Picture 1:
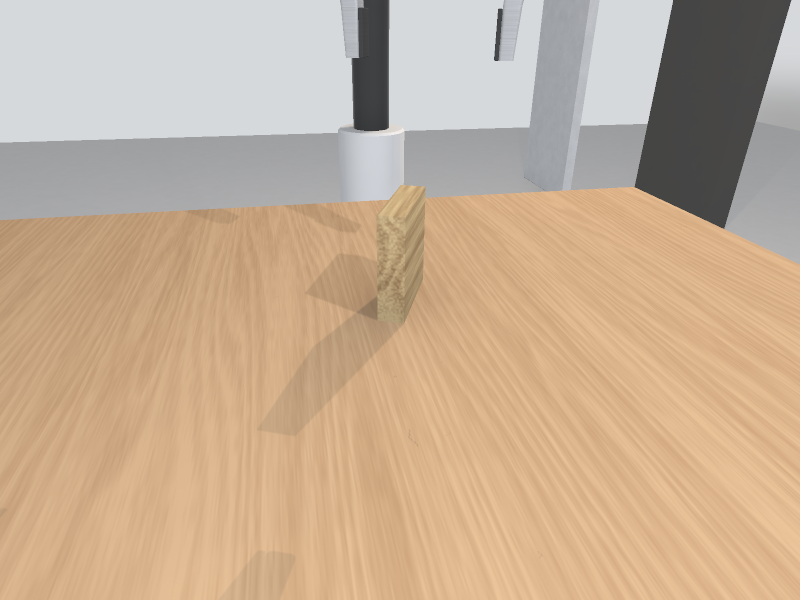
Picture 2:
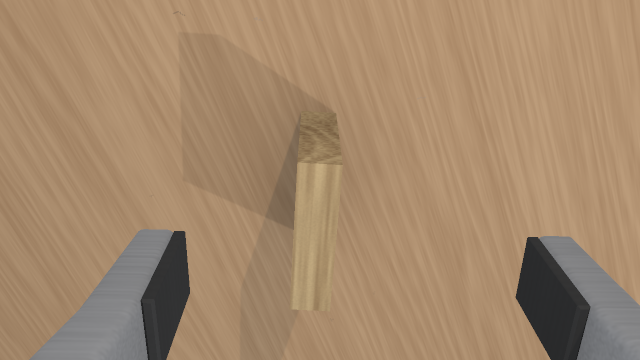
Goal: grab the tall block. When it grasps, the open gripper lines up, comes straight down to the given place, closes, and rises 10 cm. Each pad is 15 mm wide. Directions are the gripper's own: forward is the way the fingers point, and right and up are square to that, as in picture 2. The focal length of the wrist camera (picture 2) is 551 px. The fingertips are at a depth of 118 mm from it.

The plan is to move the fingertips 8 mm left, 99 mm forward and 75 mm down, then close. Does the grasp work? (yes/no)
no
